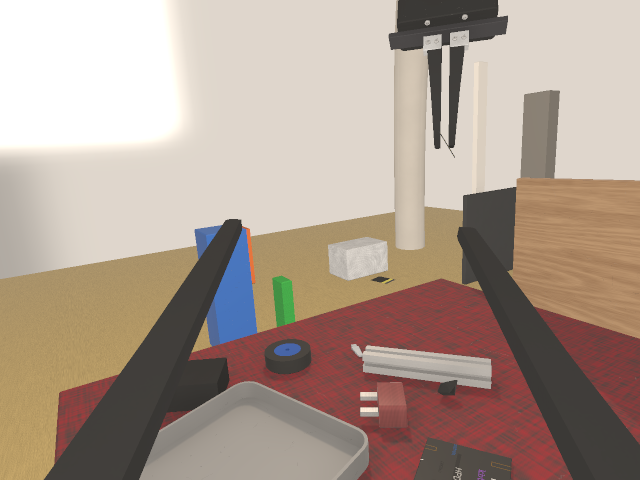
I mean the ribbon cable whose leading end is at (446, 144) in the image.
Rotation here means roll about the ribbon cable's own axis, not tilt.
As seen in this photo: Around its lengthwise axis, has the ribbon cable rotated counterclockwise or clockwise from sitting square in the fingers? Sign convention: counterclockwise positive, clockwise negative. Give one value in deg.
30

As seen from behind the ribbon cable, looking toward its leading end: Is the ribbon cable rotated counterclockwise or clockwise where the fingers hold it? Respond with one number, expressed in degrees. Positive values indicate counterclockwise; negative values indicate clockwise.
-30

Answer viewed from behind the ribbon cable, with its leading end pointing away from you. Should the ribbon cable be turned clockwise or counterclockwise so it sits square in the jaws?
counterclockwise
